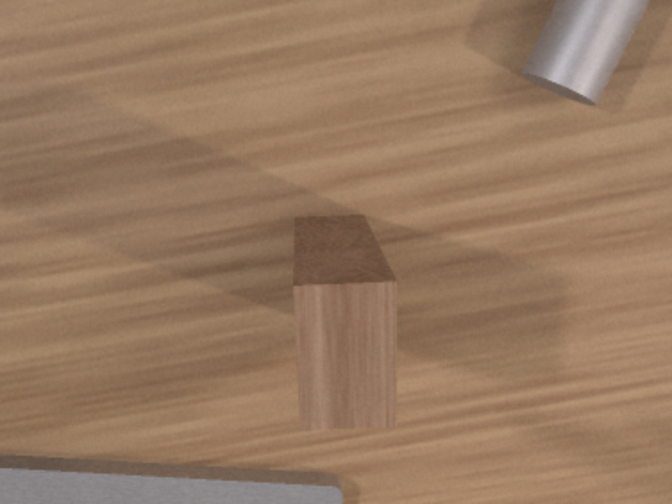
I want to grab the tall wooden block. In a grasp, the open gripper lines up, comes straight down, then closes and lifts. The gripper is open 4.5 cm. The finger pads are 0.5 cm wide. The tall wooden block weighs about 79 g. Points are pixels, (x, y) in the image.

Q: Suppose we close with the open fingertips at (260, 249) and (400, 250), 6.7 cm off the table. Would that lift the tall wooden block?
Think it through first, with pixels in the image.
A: Way in: clear.
The fingers overlap it by 4.2 cm from their tips.
Width at the pads: 2.8 cm
Once gripped, the pads press on it head-on.
Weight: about 79 g
Center of mass: (337, 304), 2.1 cm horizontally from the middle of where it's gripped
The pads can hold that.
Answer: Yes.
